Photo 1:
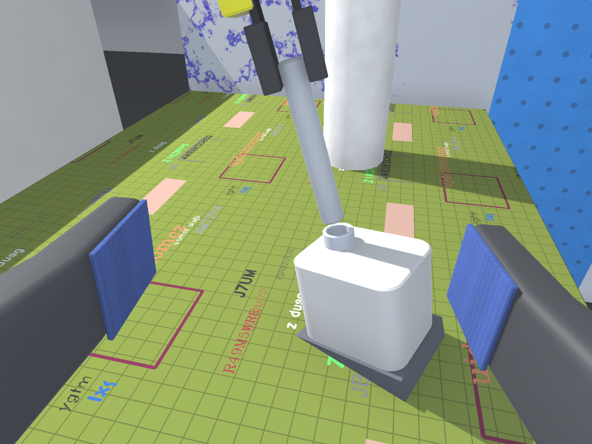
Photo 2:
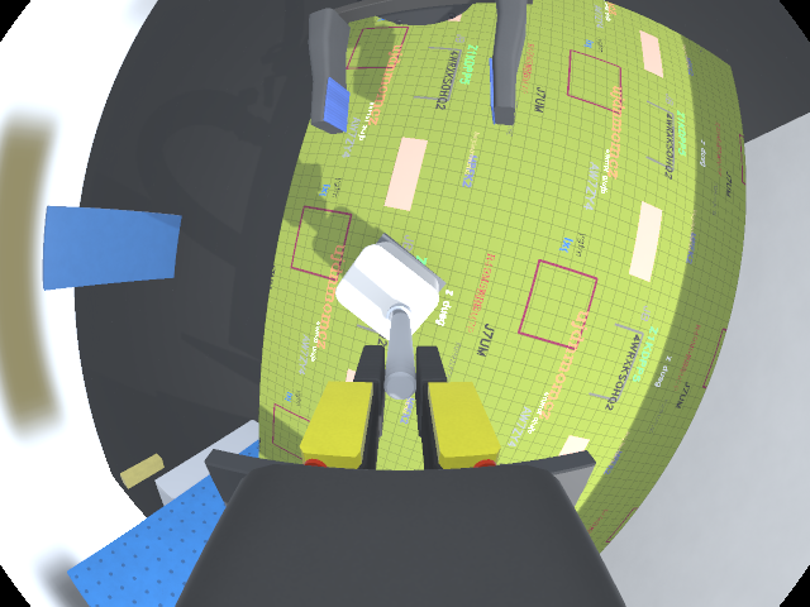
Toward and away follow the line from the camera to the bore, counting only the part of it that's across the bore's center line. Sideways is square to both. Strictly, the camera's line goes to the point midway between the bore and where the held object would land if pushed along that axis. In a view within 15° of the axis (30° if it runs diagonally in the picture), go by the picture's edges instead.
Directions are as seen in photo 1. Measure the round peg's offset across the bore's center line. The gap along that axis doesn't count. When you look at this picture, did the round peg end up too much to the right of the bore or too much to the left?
left

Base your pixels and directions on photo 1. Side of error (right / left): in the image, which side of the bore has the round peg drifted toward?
Left

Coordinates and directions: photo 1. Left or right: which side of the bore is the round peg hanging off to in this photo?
left

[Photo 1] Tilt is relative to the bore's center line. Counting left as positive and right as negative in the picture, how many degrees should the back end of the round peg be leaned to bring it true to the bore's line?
-7°
